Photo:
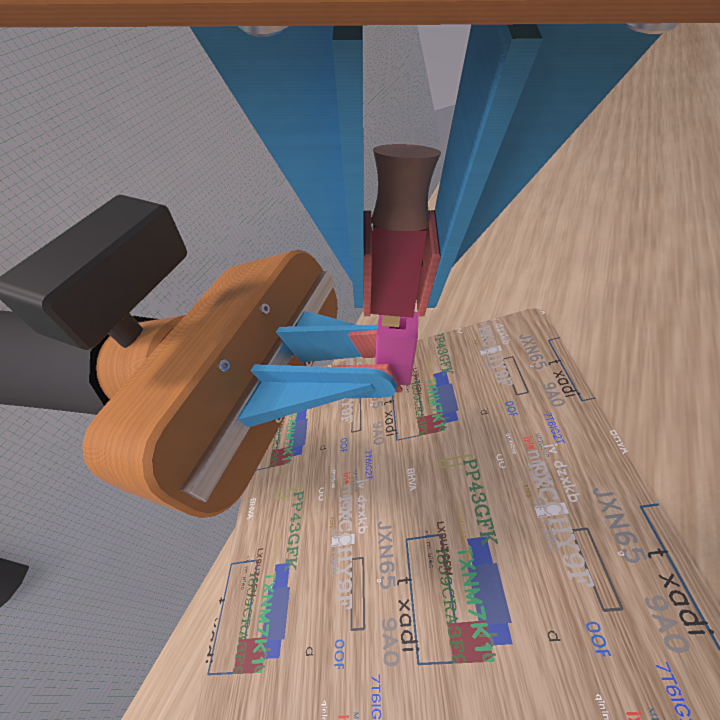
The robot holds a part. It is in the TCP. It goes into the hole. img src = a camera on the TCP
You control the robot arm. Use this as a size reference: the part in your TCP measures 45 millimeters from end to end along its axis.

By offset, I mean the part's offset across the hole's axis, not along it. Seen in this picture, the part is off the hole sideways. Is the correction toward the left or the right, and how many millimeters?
Toward the right, 2.3 mm

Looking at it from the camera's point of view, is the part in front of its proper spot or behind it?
front

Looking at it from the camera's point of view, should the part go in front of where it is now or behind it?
behind
